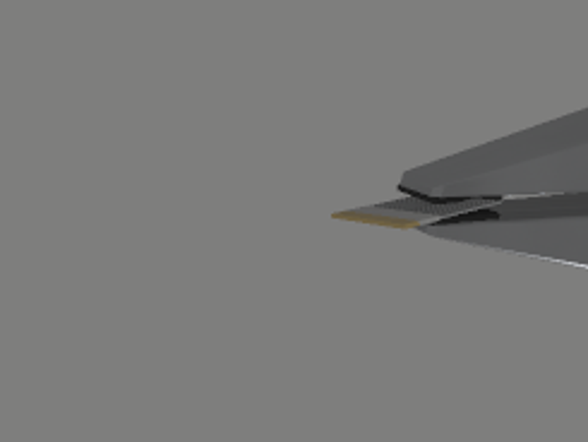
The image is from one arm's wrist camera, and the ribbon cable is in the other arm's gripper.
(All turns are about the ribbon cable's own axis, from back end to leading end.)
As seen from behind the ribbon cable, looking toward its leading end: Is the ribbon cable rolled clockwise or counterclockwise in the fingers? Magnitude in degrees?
clockwise, 10.6°
